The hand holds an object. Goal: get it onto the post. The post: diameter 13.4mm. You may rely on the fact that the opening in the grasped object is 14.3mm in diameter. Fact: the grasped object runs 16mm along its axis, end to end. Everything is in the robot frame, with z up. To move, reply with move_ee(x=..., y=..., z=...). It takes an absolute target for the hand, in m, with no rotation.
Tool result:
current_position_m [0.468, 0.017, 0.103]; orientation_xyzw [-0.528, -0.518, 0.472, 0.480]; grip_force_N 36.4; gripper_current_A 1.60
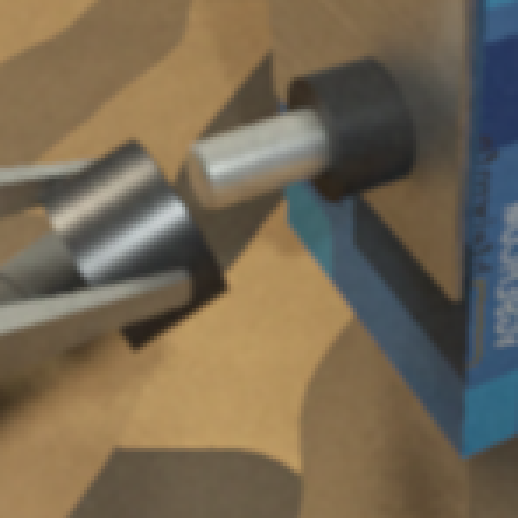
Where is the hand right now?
[0.468, 0.017, 0.103]
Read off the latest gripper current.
1.60 A
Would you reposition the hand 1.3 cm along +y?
move_ee(x=0.468, y=0.030, z=0.103)
